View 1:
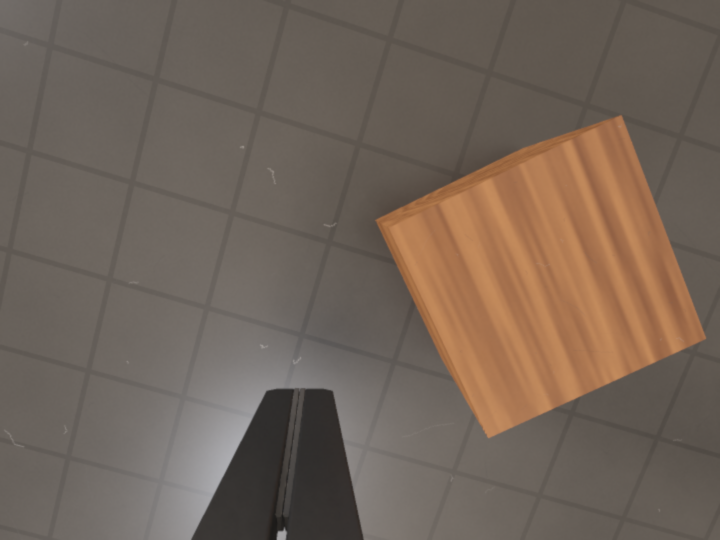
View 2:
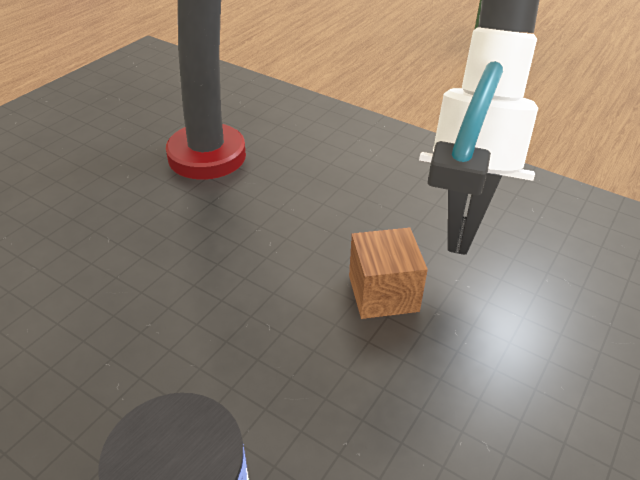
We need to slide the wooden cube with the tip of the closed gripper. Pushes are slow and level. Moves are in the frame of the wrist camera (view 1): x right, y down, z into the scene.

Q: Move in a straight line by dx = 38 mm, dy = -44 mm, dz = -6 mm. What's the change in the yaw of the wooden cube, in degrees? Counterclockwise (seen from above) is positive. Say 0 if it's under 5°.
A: -26

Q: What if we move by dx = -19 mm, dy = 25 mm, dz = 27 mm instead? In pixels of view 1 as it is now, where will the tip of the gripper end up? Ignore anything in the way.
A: [252, 449]
